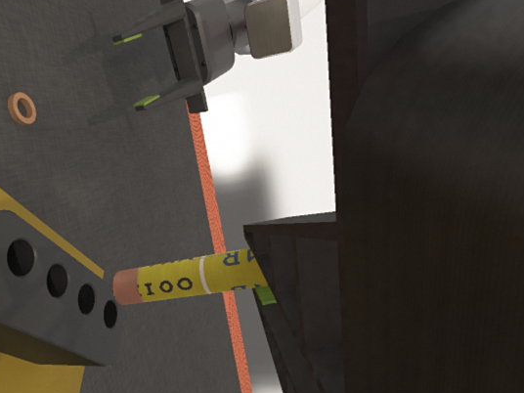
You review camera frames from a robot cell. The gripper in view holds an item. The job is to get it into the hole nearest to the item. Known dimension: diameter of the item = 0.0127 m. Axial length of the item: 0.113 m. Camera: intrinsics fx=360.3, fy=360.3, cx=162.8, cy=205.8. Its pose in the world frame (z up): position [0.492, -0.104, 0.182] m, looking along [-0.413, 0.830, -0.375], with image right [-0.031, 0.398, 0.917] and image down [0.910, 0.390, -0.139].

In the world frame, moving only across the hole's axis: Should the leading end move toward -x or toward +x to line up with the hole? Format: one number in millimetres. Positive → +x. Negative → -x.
-3.7
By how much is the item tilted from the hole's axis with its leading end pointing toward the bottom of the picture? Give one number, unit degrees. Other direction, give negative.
4
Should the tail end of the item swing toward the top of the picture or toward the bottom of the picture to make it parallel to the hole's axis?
Down
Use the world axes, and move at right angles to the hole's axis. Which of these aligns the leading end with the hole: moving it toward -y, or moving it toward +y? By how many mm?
3.8 mm -y
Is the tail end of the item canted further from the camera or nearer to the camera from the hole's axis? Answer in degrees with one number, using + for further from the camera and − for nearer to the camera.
-3
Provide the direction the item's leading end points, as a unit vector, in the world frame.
[0.06, 0.06, -1.00]
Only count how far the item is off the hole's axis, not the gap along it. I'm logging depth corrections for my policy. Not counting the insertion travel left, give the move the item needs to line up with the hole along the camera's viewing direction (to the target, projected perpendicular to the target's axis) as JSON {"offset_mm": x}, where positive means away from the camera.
{"offset_mm": -2.7}
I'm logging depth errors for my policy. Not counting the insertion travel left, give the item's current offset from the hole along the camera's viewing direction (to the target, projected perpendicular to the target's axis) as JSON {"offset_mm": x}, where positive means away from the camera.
{"offset_mm": 2.7}
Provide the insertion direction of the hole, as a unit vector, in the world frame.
[0.00, 0.00, -1.00]
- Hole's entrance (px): (58, 280)
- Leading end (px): (120, 288)
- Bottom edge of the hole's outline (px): (58, 297)
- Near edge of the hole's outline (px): (47, 281)
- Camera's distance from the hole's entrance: 15.4 cm
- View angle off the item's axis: 57°
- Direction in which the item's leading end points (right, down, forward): [-0.89, 0.22, 0.40]
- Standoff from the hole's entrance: 26.5 mm
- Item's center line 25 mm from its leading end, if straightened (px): (181, 284)
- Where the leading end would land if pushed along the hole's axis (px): (63, 291)
